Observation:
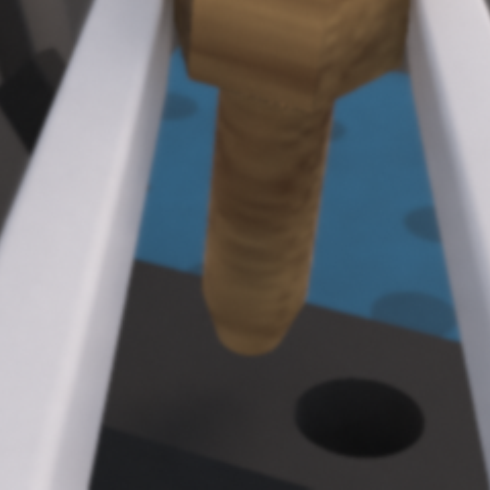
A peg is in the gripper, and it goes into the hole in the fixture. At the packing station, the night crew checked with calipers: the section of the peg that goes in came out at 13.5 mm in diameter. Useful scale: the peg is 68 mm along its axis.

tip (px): (249, 328)
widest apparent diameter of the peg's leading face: 67 px
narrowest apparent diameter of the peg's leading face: 51 px
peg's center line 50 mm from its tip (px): (284, 22)
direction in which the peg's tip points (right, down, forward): [-0.09, 0.81, 0.58]
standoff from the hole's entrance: 8 mm
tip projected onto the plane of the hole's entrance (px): (247, 380)

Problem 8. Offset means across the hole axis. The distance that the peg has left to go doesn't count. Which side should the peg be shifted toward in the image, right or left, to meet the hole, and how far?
Right, 15 mm

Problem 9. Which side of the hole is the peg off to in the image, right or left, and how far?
Left, 15 mm

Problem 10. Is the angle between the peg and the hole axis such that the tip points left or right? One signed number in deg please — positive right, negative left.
-3

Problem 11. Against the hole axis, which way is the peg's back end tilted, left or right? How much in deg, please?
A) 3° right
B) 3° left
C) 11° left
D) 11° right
A

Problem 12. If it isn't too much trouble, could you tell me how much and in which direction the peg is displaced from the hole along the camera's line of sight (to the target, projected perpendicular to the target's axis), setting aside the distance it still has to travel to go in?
6 mm away from the camera

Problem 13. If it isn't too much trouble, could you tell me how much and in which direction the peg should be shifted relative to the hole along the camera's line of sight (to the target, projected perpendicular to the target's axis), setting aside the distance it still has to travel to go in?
6 mm toward the camera

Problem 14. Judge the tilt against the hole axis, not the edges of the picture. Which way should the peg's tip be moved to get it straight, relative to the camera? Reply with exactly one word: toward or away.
toward

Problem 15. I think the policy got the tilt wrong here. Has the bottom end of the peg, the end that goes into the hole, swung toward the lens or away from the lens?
away
